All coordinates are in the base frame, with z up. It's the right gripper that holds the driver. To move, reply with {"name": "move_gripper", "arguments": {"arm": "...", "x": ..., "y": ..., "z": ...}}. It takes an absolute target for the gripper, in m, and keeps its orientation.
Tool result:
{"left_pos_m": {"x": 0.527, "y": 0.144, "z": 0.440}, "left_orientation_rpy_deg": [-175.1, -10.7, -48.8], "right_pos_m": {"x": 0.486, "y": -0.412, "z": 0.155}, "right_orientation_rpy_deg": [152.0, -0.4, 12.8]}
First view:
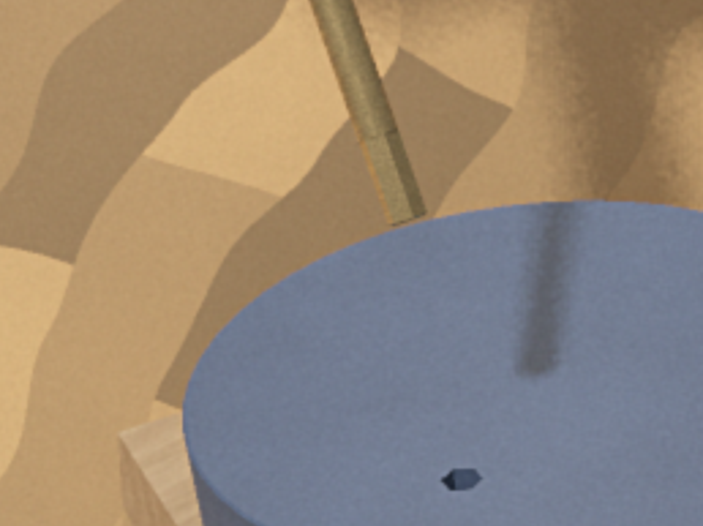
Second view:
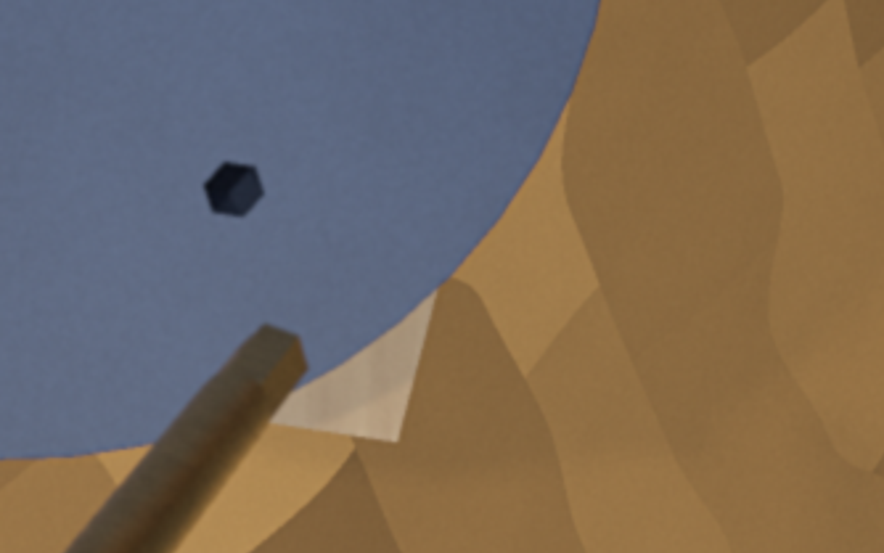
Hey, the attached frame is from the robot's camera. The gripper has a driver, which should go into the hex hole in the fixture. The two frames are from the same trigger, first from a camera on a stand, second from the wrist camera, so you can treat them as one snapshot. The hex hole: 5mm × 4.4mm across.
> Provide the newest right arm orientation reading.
[152.0, -0.4, 12.8]
